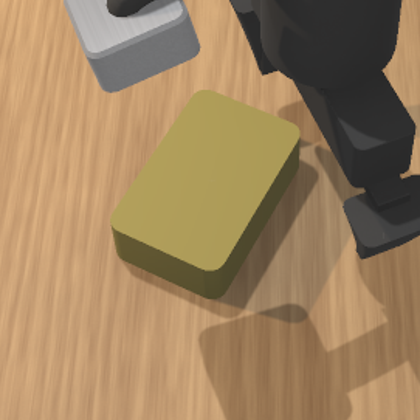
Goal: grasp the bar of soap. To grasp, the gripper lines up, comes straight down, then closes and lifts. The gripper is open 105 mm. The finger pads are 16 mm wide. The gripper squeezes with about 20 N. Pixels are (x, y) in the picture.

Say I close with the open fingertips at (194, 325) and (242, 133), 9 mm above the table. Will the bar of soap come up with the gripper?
No
